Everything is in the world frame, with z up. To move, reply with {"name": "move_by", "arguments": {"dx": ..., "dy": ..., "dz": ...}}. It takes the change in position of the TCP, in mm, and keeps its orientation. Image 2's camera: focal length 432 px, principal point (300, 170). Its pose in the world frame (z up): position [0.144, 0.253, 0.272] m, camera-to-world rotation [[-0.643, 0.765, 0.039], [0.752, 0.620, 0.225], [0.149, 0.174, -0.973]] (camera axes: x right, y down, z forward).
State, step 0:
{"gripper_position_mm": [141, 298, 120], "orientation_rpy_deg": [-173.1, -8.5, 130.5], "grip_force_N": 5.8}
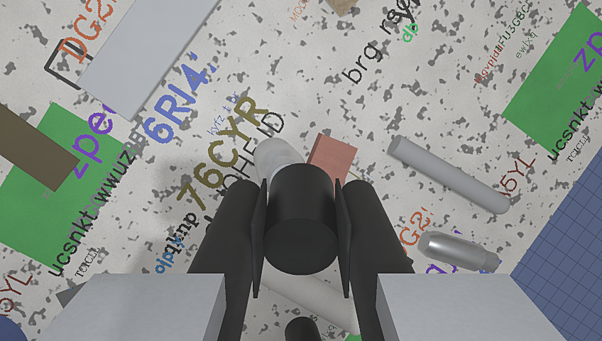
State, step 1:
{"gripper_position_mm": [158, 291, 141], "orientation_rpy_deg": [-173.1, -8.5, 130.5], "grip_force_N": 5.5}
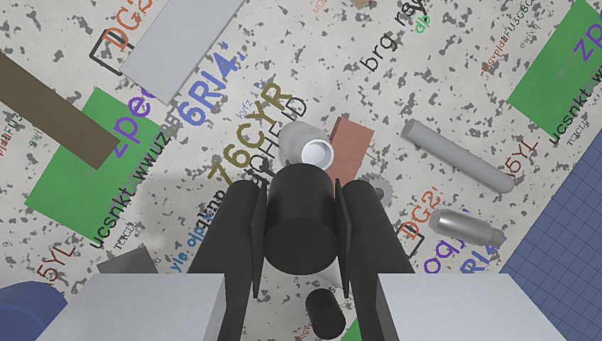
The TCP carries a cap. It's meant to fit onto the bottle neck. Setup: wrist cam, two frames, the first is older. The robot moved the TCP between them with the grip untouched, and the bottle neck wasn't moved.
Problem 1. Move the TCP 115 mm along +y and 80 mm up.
{"name": "move_by", "arguments": {"dx": 0, "dy": 115, "dz": 80}}

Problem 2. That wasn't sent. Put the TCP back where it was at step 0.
{"name": "move_by", "arguments": {"dx": -17, "dy": 7, "dz": -21}}

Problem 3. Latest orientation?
[-173.1, -8.5, 130.5]
